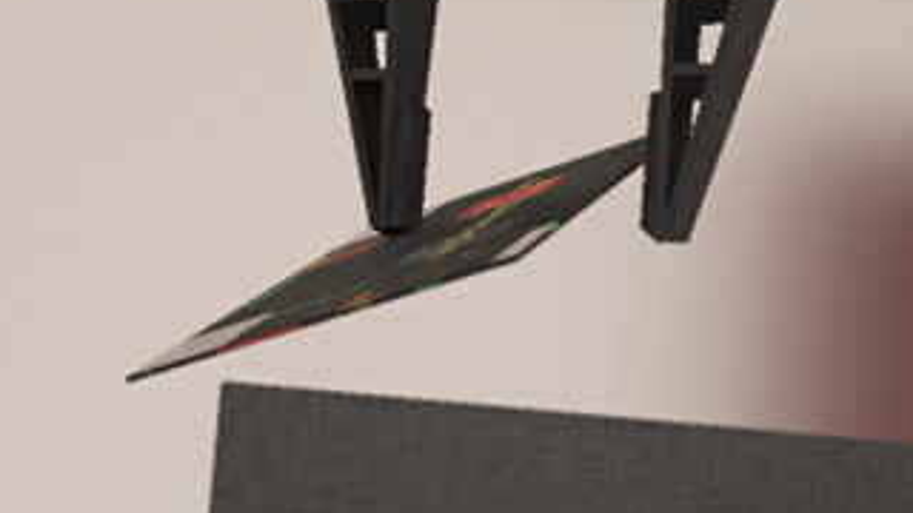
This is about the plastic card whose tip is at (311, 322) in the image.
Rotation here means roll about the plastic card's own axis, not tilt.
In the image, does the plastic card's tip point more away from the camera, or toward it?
Toward
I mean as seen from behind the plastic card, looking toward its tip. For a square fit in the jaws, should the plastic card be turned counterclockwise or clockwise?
Counterclockwise
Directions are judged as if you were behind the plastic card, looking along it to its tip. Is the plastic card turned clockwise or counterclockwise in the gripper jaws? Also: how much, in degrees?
Clockwise, 18°
